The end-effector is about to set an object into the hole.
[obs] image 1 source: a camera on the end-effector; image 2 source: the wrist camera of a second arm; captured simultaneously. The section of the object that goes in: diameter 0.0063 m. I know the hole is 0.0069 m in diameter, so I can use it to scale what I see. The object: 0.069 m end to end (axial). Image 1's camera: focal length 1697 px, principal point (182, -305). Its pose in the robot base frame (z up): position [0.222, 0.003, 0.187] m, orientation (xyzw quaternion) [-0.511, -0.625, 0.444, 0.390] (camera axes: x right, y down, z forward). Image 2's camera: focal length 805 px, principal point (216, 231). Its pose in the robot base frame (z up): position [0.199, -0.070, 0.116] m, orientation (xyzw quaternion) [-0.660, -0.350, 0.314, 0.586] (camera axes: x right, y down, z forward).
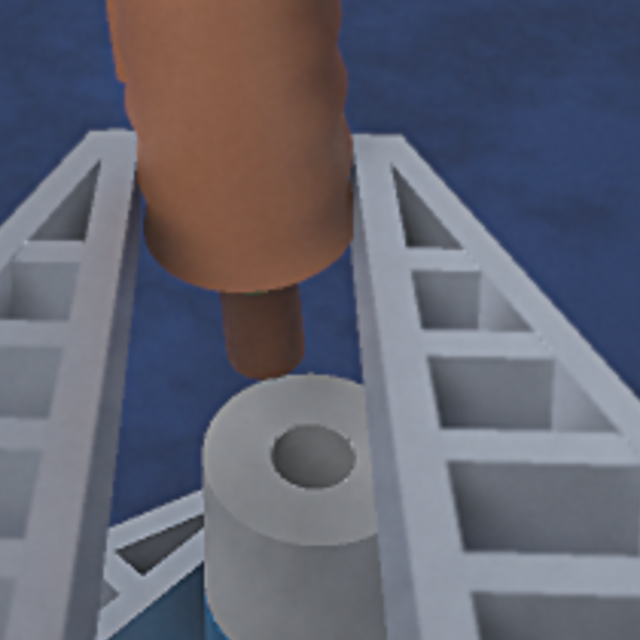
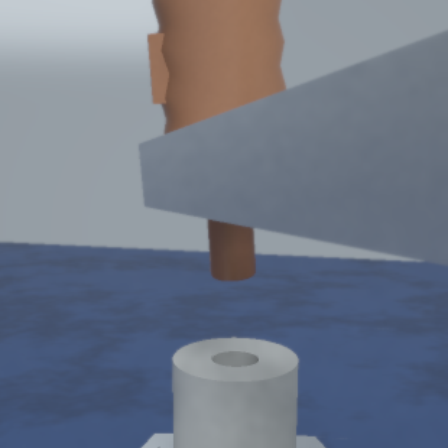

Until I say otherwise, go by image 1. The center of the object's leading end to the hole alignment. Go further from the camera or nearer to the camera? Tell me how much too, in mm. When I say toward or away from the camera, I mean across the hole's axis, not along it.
3.8 mm further
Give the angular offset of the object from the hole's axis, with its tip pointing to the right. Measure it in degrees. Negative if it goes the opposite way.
+5
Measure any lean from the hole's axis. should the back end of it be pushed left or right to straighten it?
right
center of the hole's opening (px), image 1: (312, 454)
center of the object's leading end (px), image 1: (266, 352)
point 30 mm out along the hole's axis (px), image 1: (317, 156)
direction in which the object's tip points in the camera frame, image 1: [0.11, 0.93, 0.36]
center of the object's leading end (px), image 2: (233, 274)
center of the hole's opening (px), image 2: (235, 358)
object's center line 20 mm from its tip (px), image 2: (224, 129)
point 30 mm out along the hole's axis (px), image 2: (237, 155)
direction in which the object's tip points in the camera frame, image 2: [0.06, 0.96, 0.26]
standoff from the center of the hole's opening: 14.1 mm
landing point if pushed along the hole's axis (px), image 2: (232, 371)
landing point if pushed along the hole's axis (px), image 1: (266, 488)
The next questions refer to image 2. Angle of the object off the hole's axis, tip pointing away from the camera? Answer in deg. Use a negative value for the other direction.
+4
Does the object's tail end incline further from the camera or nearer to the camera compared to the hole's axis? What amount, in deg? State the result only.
4 degrees nearer
